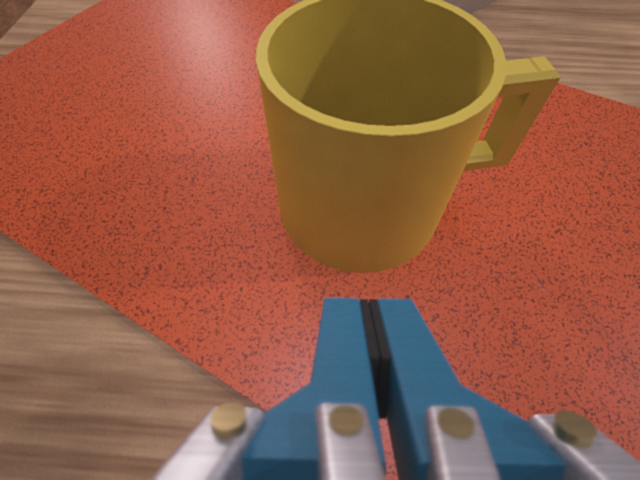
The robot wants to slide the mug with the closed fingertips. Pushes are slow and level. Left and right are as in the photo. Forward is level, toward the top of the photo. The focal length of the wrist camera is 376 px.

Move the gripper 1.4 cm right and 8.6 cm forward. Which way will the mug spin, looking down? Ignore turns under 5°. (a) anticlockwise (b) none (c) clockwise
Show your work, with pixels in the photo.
The push goes from (366, 325) to (391, 89).
In the photo, it goes mostly up.
The center of mass is at (379, 151). Projected to the push's height, it's at (389, 92).
The push's line passes through the center of mass.
Pushing up, through the center of mass, slides it with almost no turn.
Answer: b

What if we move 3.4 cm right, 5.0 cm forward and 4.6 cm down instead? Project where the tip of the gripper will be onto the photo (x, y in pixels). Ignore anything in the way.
(430, 244)

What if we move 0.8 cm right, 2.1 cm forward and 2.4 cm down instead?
(380, 286)

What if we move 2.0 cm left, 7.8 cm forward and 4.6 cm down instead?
(299, 190)

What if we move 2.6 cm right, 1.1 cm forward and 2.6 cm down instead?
(441, 318)

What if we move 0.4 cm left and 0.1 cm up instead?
(349, 323)

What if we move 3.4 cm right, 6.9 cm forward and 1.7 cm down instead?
(442, 160)

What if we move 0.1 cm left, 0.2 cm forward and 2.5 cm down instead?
(354, 347)
